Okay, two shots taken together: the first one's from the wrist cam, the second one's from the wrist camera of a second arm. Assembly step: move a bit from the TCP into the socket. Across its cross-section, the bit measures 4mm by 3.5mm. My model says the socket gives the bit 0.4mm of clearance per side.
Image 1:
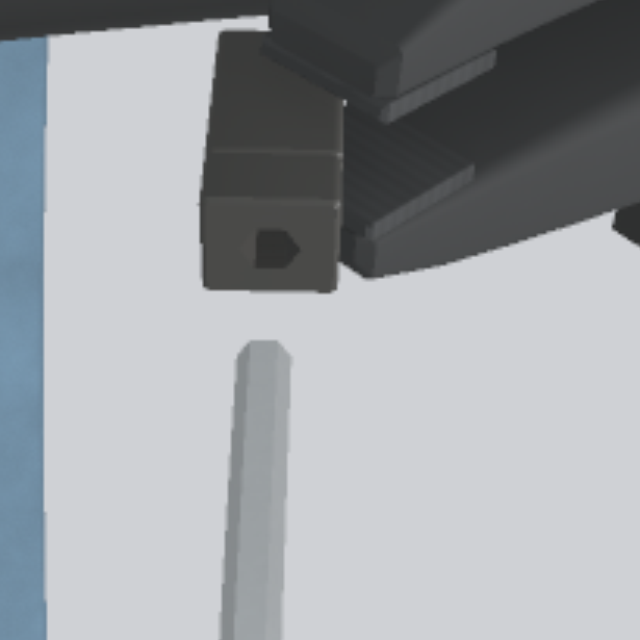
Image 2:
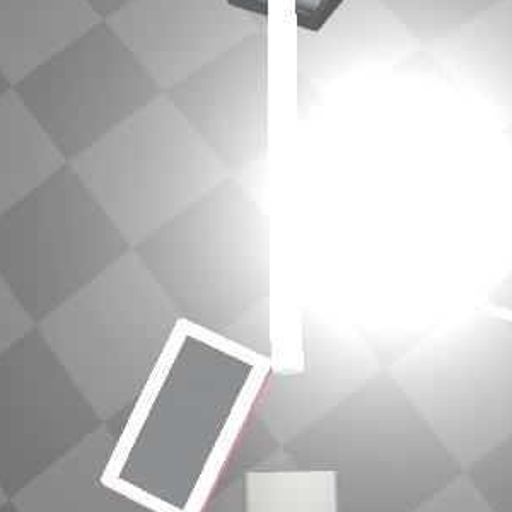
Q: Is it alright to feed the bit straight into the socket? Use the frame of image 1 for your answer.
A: Yes. It's lined up and straight, so push it straight in.

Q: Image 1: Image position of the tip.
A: (264, 354)

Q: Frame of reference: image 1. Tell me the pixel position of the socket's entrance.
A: (270, 249)

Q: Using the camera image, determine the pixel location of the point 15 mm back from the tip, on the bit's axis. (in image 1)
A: (256, 514)

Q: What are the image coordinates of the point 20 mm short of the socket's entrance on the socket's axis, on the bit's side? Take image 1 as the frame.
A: (259, 441)

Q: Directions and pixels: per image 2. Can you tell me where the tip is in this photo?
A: (287, 371)

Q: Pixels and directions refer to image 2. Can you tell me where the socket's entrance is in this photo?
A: (290, 472)

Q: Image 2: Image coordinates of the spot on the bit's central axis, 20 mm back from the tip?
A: (284, 207)

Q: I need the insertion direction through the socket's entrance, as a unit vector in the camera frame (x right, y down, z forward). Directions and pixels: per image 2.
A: [0.03, 0.99, -0.11]

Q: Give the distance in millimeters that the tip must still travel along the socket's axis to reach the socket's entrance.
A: 11.4 mm

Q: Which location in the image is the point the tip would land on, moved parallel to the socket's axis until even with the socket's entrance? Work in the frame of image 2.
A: (289, 472)

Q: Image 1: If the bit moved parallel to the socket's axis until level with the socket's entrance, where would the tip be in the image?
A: (269, 250)
